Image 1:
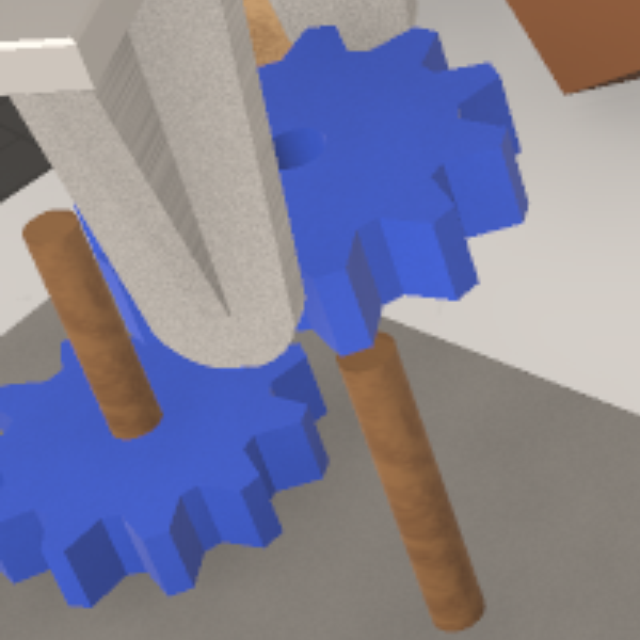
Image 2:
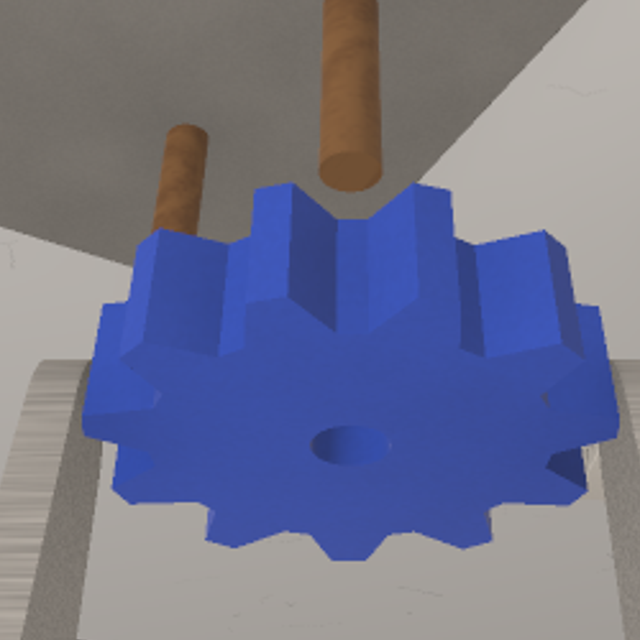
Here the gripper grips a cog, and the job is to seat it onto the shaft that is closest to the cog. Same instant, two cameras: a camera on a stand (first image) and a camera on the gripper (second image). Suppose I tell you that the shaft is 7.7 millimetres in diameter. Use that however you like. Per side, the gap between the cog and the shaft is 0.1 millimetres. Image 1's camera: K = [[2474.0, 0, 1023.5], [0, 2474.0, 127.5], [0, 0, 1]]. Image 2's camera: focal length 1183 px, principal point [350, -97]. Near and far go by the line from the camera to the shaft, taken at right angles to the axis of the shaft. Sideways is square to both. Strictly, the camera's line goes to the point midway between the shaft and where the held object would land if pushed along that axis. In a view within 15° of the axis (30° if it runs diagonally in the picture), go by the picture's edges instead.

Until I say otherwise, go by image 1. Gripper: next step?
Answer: It's lined up and straight, so push it straight on.
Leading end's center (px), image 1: [320, 224]
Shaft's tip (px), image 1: [366, 351]
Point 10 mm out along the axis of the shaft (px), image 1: [345, 294]
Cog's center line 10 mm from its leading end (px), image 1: [298, 161]
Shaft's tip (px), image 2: [350, 172]
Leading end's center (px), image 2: [350, 335]
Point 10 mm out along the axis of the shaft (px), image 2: [350, 242]
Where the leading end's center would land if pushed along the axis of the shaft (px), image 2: [350, 172]
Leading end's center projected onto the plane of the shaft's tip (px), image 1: [366, 351]

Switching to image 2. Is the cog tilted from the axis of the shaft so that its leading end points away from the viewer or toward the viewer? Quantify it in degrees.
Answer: 0°

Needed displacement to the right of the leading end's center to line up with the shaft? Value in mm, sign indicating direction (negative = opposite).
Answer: 0
